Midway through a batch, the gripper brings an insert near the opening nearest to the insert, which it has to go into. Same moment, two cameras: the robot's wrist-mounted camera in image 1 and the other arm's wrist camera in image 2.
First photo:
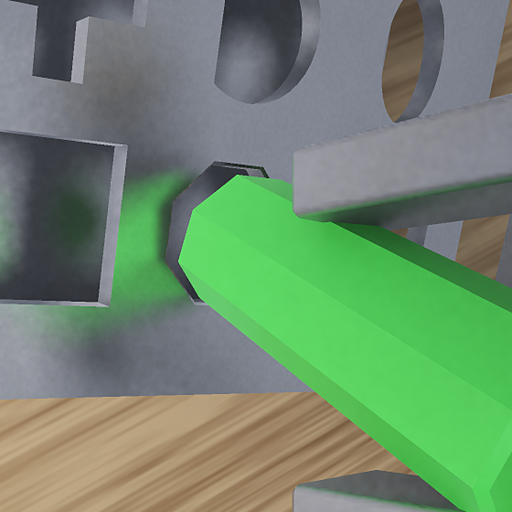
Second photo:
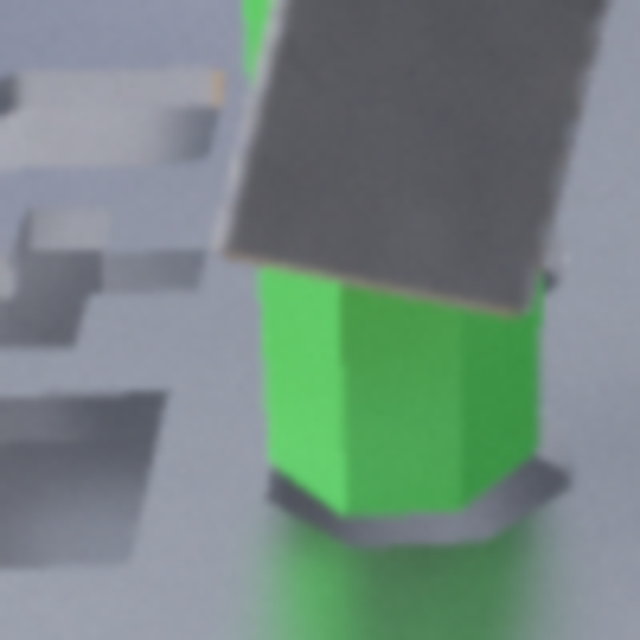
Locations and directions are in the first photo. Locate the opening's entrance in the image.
(228, 236)
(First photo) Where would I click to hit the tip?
(236, 238)
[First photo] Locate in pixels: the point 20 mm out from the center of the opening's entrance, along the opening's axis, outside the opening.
(308, 247)
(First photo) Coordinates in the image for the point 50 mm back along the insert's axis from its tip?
(477, 390)
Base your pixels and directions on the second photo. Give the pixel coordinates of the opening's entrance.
(423, 460)
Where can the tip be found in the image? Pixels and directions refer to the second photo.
(408, 422)
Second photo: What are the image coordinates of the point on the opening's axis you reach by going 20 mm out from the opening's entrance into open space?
(421, 246)
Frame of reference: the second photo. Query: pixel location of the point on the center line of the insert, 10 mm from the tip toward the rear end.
(406, 335)
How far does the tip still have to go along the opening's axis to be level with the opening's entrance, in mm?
4 mm
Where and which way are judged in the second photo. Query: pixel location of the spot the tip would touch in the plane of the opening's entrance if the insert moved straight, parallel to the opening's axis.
(408, 461)
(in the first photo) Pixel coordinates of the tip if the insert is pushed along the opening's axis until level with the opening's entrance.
(223, 236)
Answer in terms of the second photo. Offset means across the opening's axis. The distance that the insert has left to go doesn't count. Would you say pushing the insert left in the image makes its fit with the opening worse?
Yes
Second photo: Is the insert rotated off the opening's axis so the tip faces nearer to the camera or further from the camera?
further
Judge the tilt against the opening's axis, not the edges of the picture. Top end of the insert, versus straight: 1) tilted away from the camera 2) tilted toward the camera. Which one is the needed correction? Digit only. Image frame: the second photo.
1
